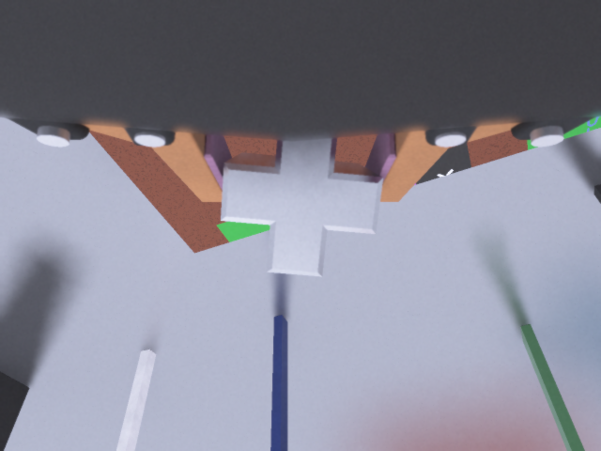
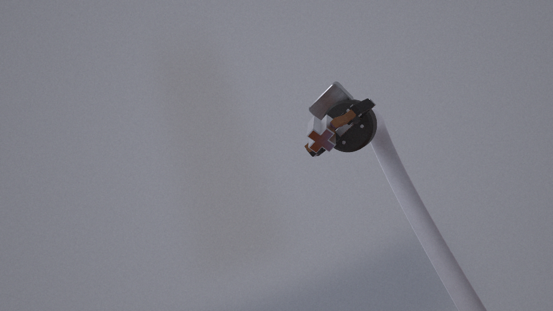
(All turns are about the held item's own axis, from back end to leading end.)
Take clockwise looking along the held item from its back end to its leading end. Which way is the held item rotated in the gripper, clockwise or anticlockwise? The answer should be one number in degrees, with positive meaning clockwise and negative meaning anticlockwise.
5

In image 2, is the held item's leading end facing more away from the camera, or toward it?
toward
